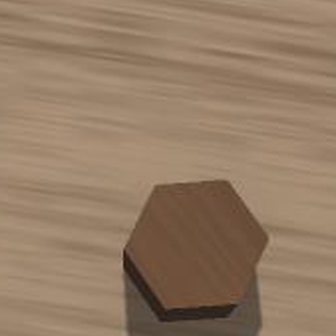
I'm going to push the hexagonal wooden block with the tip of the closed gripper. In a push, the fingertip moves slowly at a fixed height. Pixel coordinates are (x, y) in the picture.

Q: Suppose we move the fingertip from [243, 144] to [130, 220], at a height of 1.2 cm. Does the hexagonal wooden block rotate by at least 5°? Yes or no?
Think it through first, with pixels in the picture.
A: In the picture, it goes mostly left.
The center of mass is at [192, 254]. Projected to the push's height, it's at [190, 258].
The push's line passes above the center of mass.
Pushing left, above the center of mass, turns it counterclockwise.
Answer: Yes
